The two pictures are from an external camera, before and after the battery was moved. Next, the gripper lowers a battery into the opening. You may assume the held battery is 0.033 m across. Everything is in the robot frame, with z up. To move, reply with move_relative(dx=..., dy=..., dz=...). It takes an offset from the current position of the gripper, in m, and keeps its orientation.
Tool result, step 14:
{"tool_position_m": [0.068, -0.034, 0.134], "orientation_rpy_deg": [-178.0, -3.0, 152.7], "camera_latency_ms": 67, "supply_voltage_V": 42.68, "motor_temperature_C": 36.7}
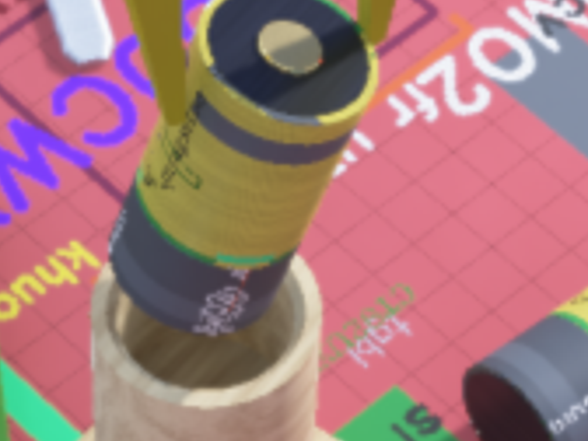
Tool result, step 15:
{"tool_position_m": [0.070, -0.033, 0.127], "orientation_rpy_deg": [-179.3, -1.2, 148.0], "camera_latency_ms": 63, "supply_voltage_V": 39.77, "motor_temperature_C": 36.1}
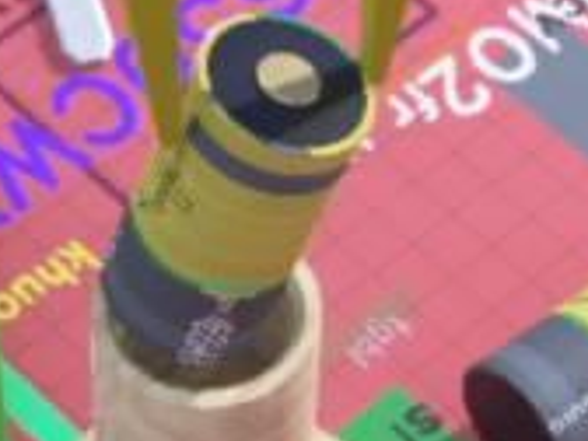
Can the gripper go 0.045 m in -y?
move_relative(dx=0.000, dy=-0.045, dz=0.000)

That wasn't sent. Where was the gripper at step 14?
[0.068, -0.034, 0.134]

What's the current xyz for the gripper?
[0.070, -0.033, 0.127]
